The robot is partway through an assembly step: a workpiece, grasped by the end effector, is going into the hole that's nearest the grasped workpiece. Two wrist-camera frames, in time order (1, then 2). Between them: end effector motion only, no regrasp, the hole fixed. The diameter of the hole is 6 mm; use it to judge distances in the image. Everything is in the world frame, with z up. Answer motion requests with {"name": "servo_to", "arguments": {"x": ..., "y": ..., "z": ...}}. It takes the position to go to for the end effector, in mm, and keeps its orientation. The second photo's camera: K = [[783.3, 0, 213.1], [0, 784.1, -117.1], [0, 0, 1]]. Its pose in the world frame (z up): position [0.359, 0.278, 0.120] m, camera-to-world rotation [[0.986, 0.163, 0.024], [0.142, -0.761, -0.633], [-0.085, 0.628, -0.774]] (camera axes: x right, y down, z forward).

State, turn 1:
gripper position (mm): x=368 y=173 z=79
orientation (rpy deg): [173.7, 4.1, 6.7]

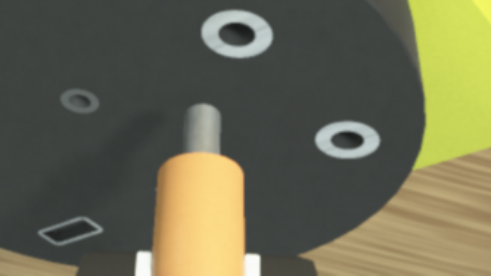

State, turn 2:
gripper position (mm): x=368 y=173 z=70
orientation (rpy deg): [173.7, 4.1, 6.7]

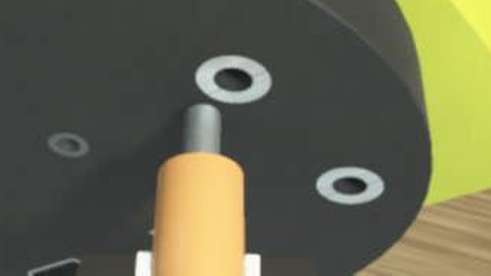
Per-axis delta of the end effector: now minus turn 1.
x=0 y=0 z=-9
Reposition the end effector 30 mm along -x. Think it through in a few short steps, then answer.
Now at x=368 y=173 z=70
Move by x=-30 y=0 z=0
x: 368 - 30 = 338
y: 173 + 0 = 173
z: 70 + 0 = 70
=> {"name": "servo_to", "arguments": {"x": 338, "y": 173, "z": 70}}
